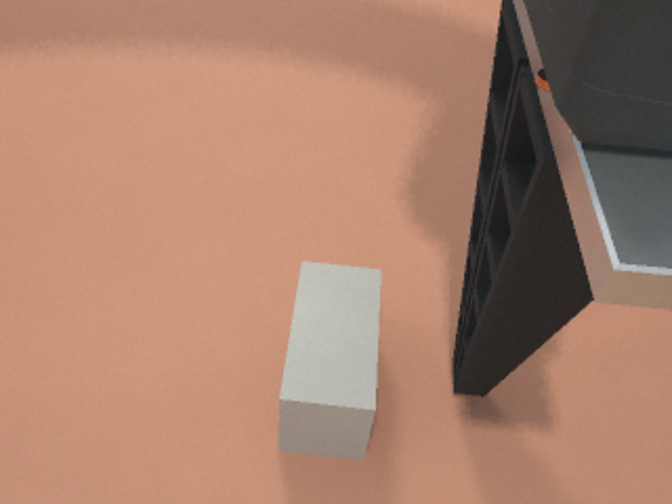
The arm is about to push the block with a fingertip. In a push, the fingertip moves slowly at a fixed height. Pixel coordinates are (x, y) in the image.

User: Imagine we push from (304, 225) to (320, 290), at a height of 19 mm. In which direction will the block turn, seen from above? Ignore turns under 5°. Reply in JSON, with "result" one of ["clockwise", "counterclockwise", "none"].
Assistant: {"result": "none"}
